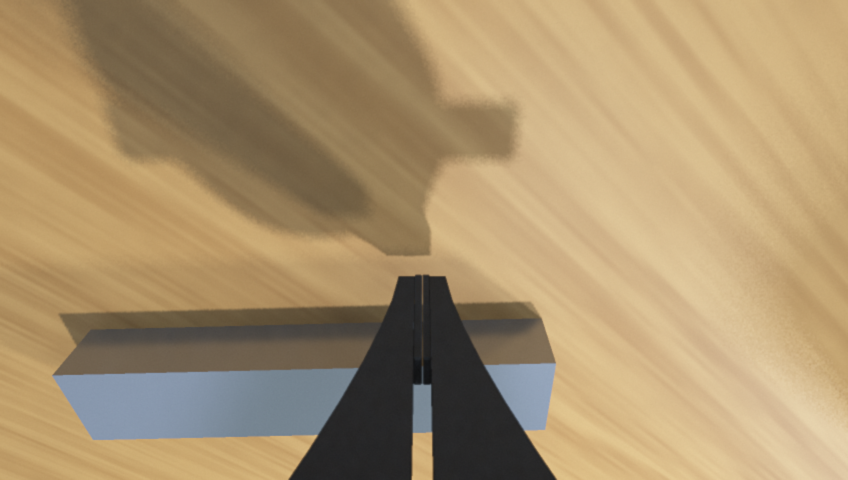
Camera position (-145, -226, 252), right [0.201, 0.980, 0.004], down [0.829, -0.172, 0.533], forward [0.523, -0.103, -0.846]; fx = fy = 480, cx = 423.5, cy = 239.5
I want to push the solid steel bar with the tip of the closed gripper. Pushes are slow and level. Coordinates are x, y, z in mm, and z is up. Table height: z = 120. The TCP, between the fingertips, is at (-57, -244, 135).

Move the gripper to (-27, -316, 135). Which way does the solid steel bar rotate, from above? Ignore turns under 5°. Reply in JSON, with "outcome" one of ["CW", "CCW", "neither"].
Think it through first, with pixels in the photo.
The push goes from (422, 286) to (240, 384).
In the photo, it goes mostly left.
The center of mass is at (316, 379). Projected to the push's height, it's at (314, 388).
The push's line passes above the center of mass.
Pushing left, above the center of mass, turns it counterclockwise.
Answer: {"outcome": "CCW"}

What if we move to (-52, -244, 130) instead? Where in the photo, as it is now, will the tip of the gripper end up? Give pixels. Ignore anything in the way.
(424, 288)

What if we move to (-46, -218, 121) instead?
(504, 273)

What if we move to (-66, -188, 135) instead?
(607, 228)
